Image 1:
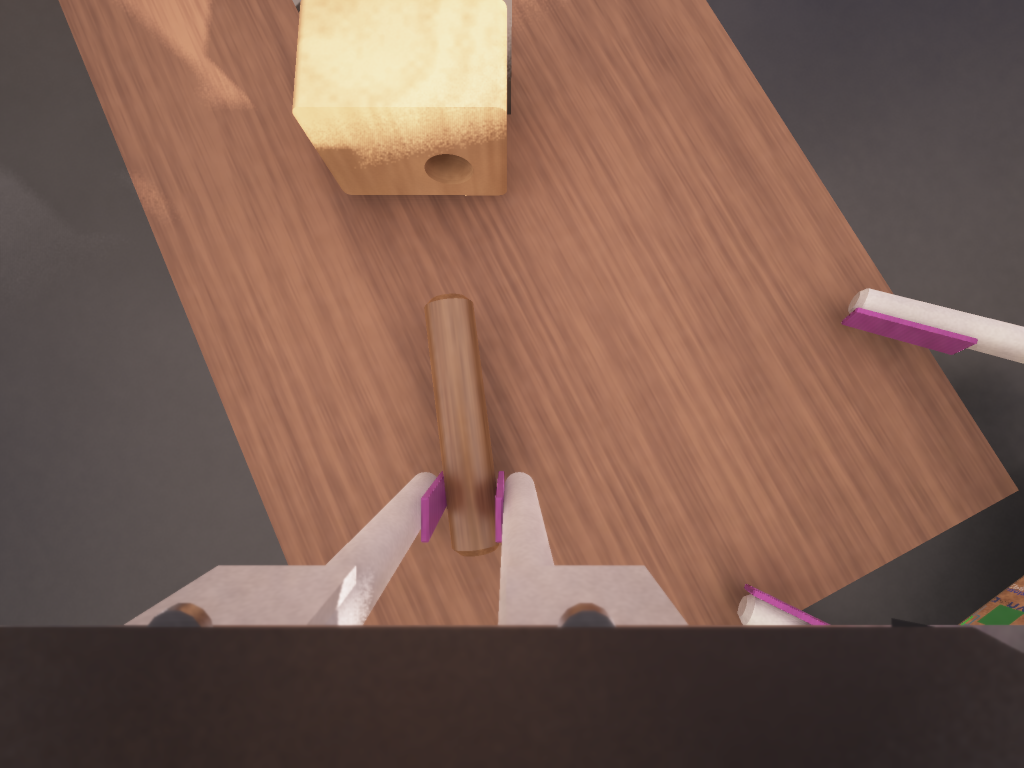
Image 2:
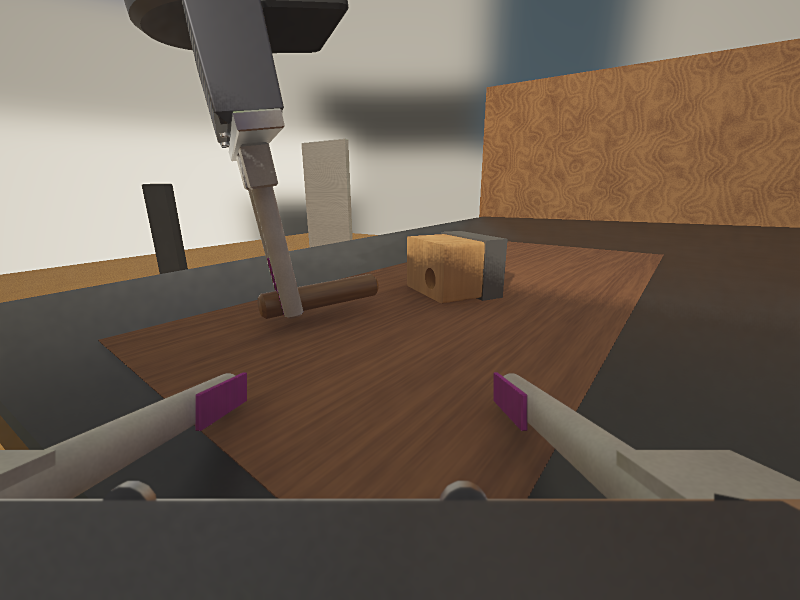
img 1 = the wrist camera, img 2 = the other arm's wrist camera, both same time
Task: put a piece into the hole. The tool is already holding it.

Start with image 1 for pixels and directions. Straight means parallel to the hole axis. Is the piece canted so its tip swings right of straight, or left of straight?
Left

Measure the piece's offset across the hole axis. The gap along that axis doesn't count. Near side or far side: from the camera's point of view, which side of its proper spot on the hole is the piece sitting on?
Near side

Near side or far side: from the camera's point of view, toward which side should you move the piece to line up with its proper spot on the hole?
Far side

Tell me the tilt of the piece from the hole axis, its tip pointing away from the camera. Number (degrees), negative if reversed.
-1.1

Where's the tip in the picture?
(448, 299)

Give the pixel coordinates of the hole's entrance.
(449, 169)

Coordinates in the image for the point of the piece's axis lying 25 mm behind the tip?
(458, 384)

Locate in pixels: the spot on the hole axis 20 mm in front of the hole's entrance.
(448, 231)

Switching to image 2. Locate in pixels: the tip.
(374, 284)

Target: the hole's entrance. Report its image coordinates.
(430, 278)

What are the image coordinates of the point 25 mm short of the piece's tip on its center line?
(338, 291)

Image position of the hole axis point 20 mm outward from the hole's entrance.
(404, 281)

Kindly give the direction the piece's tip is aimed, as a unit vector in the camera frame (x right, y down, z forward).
[0.84, -0.20, 0.50]

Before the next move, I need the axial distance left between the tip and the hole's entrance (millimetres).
41.4

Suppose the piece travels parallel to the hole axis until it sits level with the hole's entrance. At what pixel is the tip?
(430, 277)

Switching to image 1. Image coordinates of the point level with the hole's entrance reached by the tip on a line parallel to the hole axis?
(450, 168)
